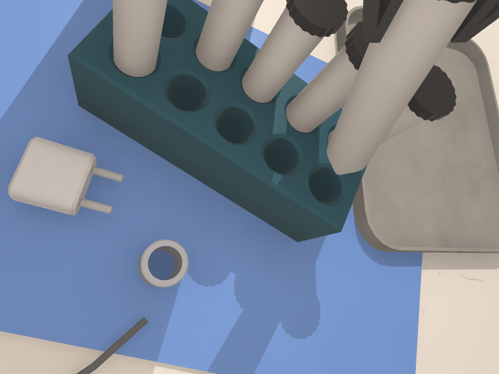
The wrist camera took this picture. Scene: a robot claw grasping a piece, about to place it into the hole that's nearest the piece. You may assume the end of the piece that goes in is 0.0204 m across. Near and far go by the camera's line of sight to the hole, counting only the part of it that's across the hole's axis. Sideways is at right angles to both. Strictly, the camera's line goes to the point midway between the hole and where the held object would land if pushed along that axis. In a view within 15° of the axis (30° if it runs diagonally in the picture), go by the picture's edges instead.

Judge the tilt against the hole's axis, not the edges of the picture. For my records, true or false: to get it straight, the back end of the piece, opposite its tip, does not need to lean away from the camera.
False

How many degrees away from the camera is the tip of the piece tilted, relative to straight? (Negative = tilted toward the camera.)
14°

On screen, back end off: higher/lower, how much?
Higher, 17°

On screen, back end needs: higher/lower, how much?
Lower, 17°

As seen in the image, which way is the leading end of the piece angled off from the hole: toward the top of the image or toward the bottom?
bottom

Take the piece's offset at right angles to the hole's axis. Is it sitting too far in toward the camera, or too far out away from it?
Too far out away from it

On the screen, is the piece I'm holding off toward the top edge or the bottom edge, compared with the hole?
top

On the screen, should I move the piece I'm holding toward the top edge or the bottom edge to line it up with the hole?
bottom
